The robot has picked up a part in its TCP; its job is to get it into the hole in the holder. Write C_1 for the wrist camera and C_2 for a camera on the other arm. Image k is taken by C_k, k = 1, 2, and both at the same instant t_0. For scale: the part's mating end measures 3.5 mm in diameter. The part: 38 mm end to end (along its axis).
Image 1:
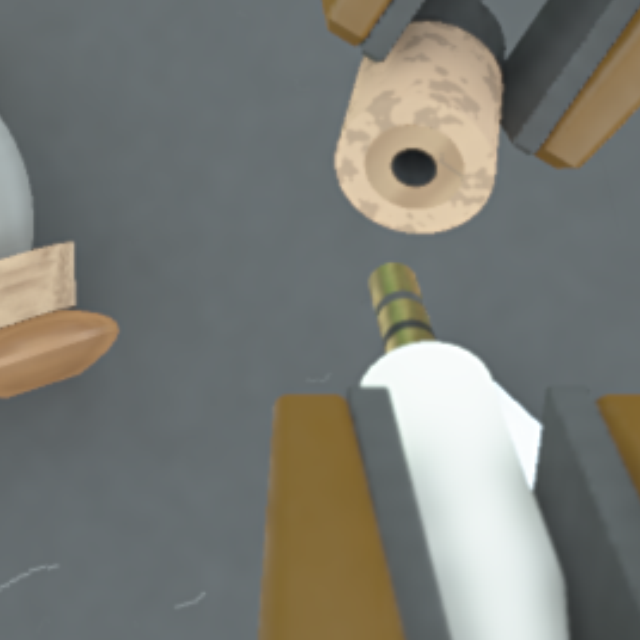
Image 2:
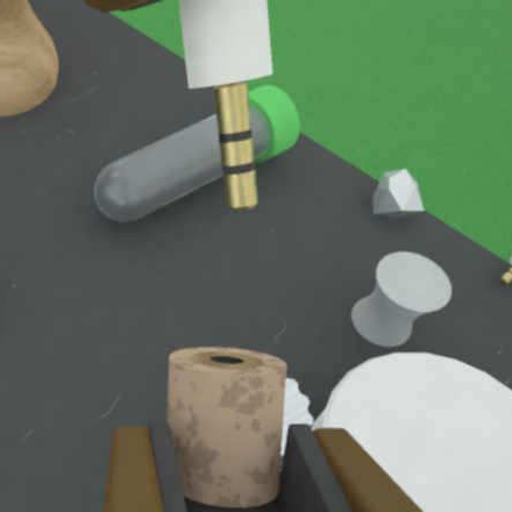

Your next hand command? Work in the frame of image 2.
Tilt the part's back end 8° right and 13° to the far side, pivoting on its tip. Move the part 0.8 mm left and 0.8 mm to the far side. Then slide it straight in.
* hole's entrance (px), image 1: (414, 167)
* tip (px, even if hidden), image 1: (391, 279)
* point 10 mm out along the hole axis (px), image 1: (401, 232)
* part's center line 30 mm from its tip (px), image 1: (478, 586)
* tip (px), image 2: (242, 207)
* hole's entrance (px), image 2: (226, 360)
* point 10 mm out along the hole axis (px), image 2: (231, 276)
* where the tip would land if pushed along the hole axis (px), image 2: (233, 362)
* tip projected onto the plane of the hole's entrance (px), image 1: (414, 156)
